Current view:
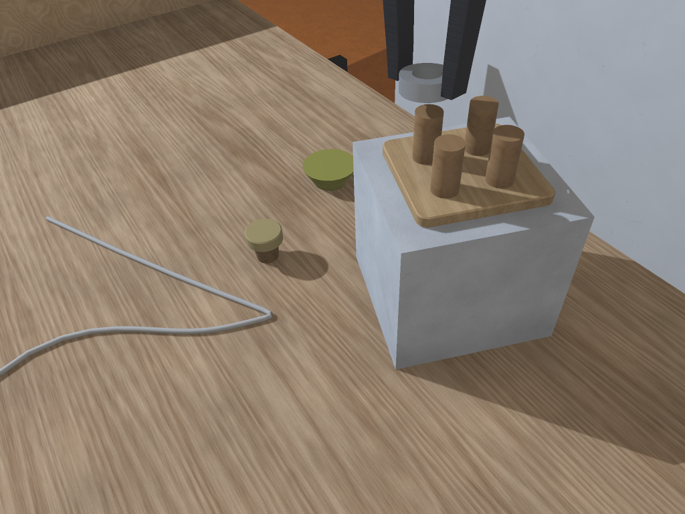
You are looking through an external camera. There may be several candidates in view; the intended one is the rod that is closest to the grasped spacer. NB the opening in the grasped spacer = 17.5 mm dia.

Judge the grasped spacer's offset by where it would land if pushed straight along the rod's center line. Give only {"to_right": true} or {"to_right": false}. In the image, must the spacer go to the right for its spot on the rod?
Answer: {"to_right": true}
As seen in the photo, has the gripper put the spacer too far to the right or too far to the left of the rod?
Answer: It has put it too far to the left.
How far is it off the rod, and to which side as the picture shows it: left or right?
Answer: 3 mm to the left
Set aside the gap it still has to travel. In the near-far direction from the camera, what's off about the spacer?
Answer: It's too far from the camera.
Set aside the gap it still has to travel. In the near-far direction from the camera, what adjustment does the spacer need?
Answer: Move it nearer the camera.
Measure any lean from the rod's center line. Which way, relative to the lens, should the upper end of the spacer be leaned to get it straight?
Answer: Toward the lens
